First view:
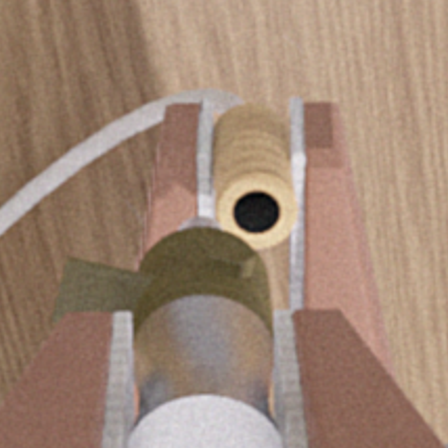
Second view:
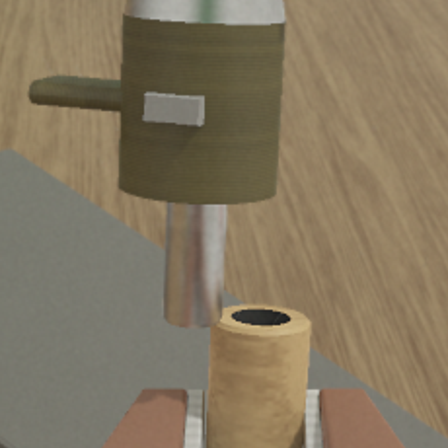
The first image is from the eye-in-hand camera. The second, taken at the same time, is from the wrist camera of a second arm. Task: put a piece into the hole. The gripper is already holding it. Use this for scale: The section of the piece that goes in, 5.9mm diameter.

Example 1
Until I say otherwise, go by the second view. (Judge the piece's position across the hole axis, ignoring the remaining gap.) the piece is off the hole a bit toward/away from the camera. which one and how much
toward, 3 mm
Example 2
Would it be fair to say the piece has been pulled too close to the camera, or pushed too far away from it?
pulled
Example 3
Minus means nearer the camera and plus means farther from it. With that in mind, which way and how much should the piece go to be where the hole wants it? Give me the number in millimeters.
+3 mm
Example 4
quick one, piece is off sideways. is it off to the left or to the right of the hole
to the left
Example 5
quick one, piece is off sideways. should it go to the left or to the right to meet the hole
to the right
